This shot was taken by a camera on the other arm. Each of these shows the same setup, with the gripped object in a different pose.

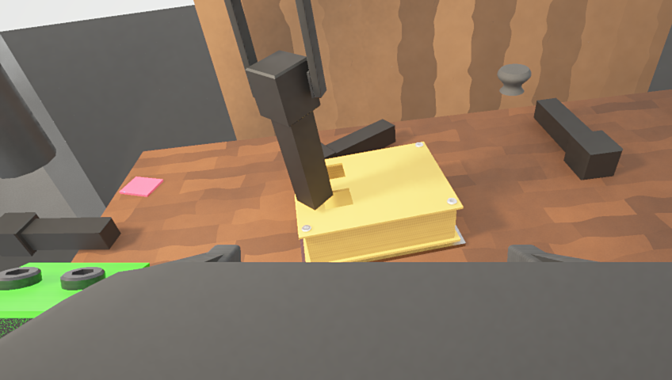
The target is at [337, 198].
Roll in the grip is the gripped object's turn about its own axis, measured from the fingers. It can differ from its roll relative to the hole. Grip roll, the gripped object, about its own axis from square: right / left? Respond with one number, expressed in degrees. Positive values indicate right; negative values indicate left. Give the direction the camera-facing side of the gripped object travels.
-25

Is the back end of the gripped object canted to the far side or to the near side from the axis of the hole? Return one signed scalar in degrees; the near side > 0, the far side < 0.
+3

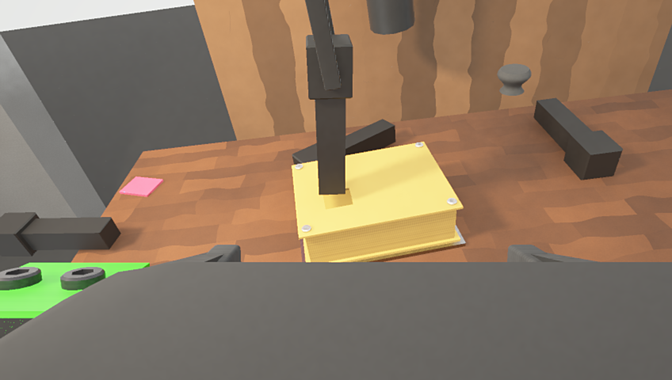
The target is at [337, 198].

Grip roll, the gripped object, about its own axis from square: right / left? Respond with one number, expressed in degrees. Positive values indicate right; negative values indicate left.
+3

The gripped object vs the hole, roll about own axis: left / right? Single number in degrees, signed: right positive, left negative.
-4

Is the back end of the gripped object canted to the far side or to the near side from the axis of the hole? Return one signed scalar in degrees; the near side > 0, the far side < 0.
-4

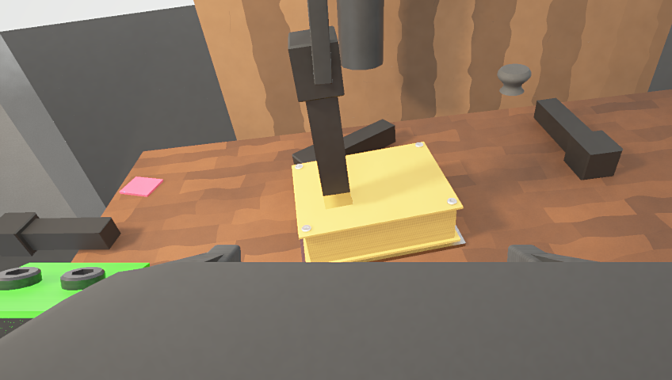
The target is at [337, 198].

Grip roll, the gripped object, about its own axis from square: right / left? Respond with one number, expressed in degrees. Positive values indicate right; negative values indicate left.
0

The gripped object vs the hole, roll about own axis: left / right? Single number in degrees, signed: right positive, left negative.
-3

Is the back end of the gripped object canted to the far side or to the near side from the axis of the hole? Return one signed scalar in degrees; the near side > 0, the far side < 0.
0

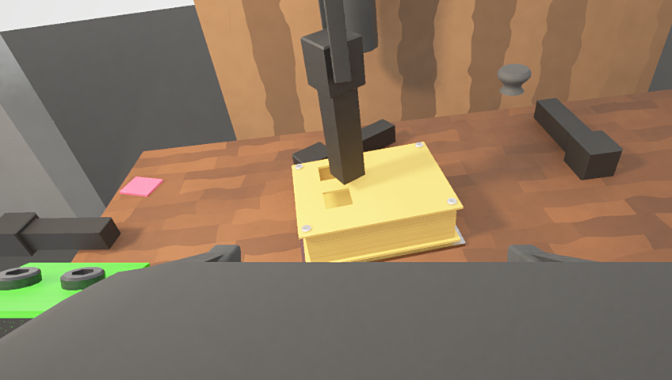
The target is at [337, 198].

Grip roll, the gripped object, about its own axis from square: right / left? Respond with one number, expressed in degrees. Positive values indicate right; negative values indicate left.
+25

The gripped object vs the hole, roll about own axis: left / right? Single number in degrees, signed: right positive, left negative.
+25

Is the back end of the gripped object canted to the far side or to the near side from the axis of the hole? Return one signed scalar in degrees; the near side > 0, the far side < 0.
+2

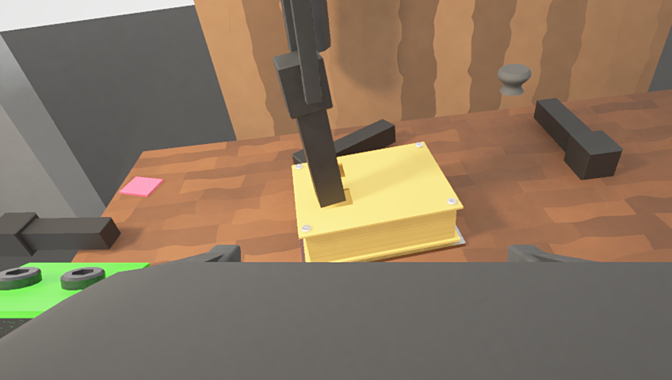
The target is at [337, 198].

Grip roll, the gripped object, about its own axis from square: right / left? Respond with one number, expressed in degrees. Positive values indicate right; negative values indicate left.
0

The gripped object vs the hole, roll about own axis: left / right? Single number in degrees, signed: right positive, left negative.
+7

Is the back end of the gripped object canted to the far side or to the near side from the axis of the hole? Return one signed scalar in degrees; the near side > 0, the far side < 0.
-3

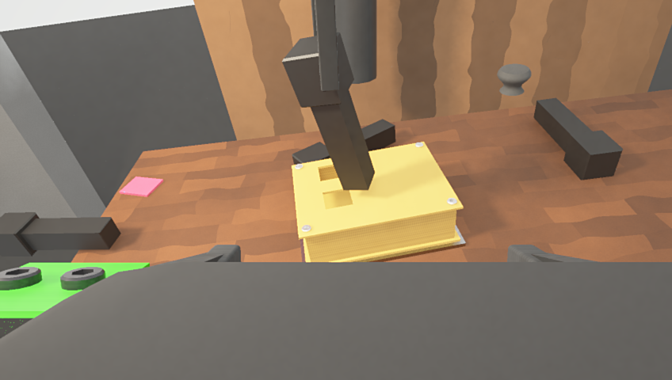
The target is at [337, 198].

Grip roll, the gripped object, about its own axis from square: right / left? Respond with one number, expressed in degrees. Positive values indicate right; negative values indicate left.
-28

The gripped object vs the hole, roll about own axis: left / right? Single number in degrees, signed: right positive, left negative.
-28

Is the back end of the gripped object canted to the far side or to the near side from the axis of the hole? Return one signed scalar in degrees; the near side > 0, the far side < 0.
+2

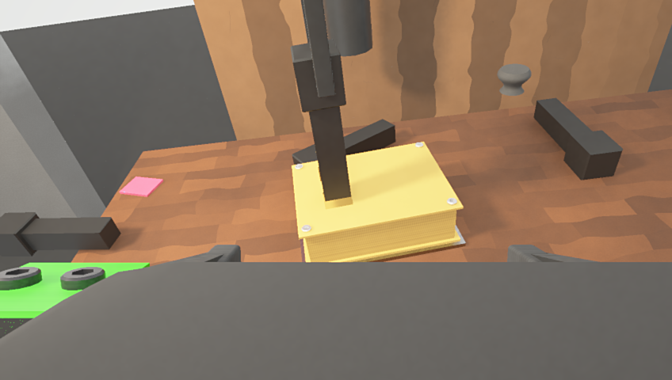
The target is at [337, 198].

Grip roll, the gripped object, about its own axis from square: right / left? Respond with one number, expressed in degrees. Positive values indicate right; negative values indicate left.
0

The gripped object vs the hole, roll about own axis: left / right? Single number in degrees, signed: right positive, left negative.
0

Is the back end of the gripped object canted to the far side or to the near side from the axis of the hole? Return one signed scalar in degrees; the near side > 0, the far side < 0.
0
